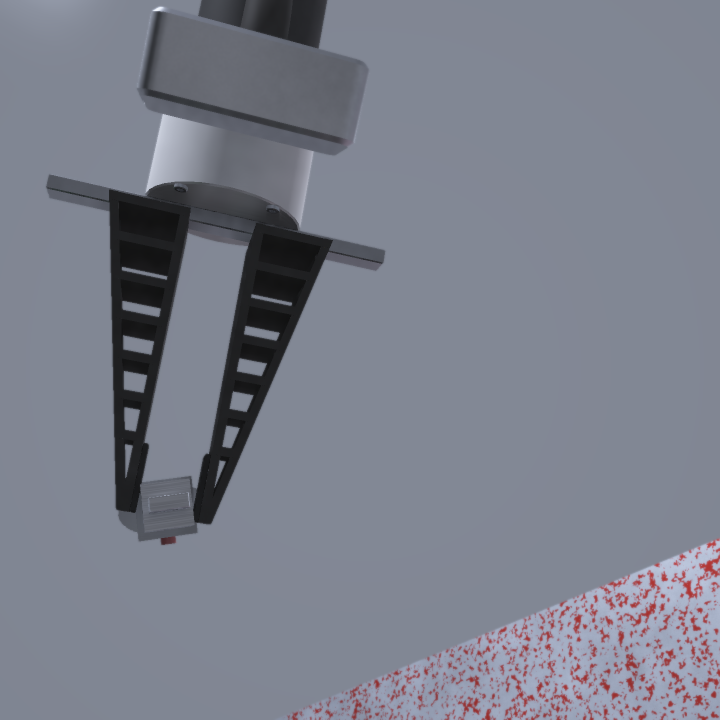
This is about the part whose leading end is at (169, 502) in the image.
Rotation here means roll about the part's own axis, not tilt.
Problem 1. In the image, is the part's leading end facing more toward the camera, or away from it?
Toward
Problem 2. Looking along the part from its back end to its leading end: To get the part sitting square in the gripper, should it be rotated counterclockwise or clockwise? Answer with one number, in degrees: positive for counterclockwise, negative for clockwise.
17
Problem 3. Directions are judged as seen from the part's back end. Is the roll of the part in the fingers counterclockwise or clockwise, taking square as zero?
Clockwise
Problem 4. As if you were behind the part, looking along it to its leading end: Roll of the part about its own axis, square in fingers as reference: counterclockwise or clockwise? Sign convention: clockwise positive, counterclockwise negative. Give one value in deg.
17
